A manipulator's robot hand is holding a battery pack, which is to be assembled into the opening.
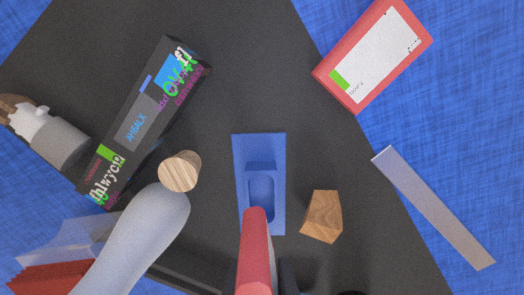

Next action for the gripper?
Swing the battery pack's rear end 3 degrees to the left and 7 degrees away from the viewer, pivoting on its leading end. Turn it 9 degrees clockwise, as seen from its rear end. Shift the battery pack 9 mm toward the viewer. Then guide it straight in.

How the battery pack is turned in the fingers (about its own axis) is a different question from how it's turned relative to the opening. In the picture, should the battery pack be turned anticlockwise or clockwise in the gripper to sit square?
clockwise
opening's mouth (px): (261, 200)
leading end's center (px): (258, 233)
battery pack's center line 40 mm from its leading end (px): (260, 288)
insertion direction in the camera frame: [0.03, -0.39, 0.92]
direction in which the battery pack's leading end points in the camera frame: [-0.02, -0.28, 0.96]
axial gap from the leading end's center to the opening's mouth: 25 mm
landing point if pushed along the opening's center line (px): (260, 209)
